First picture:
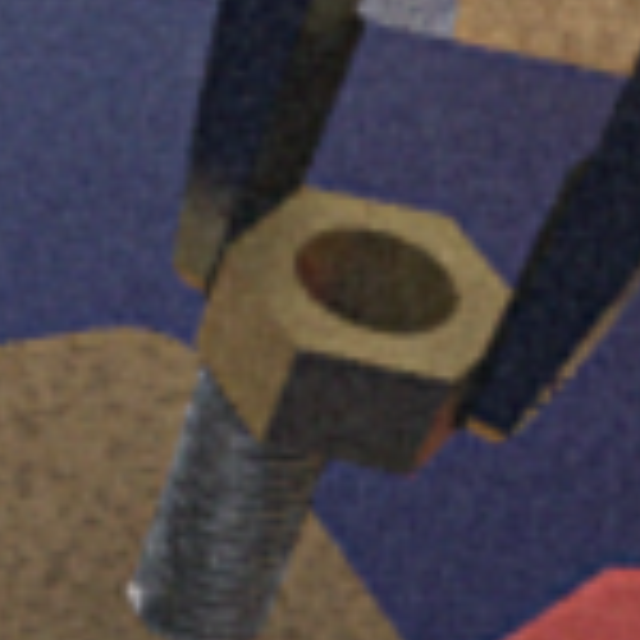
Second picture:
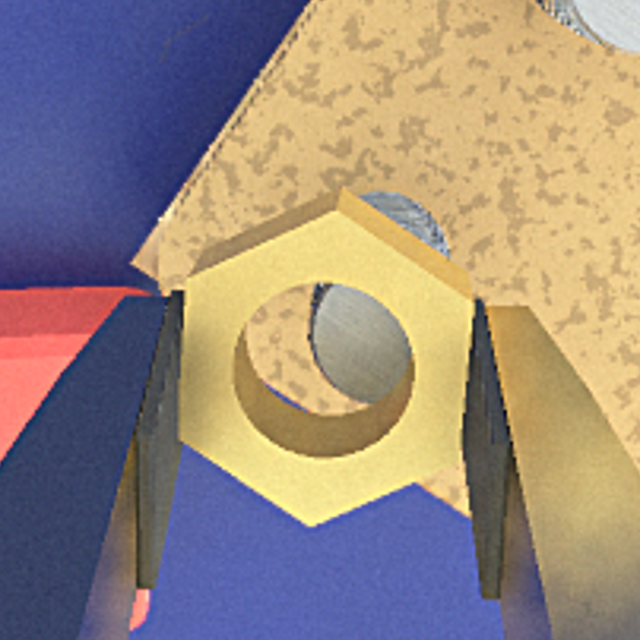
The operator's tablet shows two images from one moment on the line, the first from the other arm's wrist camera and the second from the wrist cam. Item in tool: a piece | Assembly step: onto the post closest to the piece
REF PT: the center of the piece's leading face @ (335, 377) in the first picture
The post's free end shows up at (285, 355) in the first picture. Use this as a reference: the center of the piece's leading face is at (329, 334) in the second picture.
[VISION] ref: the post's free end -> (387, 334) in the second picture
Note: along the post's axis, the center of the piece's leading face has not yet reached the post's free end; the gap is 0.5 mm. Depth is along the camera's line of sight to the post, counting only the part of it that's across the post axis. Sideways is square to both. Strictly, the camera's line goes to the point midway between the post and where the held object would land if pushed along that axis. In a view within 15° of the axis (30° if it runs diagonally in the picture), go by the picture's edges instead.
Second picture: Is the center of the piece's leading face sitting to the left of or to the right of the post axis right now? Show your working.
Leading end at (329, 334), post at (387, 334)
Gap along the axis ≈ 0.5 mm
Pushed straight on, it lands at (329, 333)
Its miss has a component of 57.9 px to the left
Scale that way ≈ 10.24 px/mm
Offset = 57.9 / 10.24 = 5.7 mm
=> Left
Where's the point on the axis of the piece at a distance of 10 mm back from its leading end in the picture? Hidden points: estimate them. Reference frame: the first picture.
(365, 306)
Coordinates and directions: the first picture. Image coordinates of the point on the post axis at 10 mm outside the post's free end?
(311, 283)
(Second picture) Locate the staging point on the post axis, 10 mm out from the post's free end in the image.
(389, 361)
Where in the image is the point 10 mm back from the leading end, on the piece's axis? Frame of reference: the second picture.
(325, 360)
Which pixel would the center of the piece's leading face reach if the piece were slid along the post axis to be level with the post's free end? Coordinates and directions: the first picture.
(334, 381)
